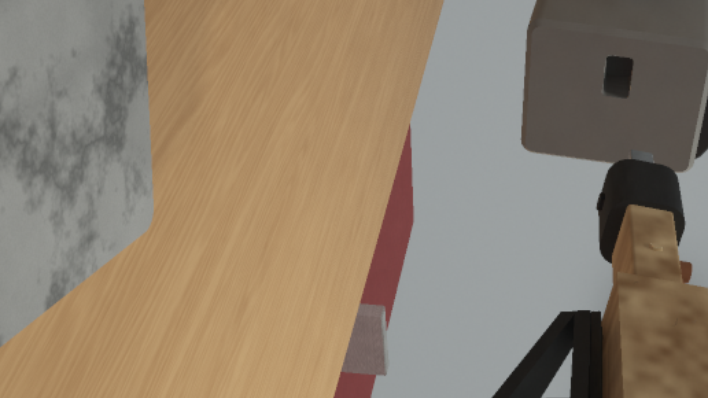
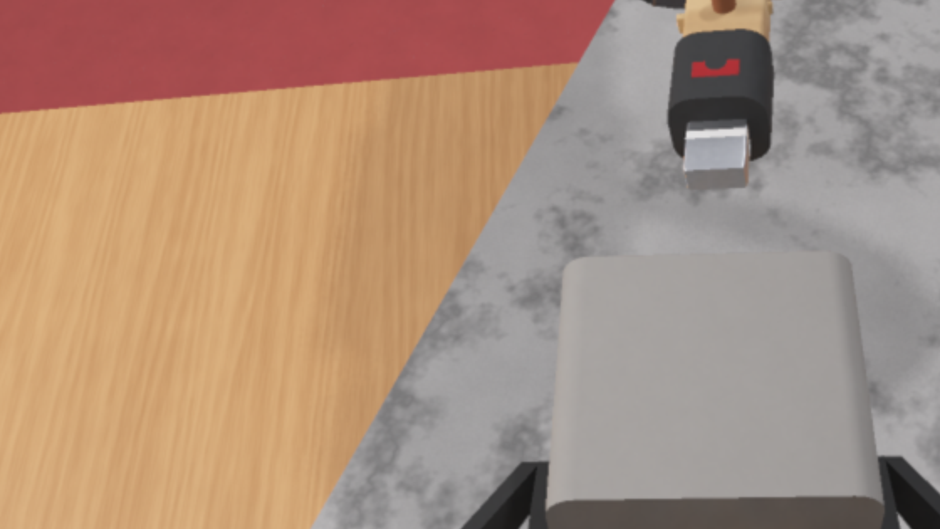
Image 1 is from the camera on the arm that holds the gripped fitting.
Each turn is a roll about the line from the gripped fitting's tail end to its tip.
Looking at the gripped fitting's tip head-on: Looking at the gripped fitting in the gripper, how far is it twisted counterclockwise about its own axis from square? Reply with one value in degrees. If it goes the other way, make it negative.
17
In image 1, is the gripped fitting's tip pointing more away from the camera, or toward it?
Away
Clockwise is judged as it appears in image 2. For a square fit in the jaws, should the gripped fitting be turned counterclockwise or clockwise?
Clockwise
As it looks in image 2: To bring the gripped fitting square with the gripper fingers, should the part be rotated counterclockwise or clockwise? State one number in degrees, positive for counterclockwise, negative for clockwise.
-17
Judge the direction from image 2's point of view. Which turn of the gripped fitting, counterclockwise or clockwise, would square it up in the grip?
Clockwise
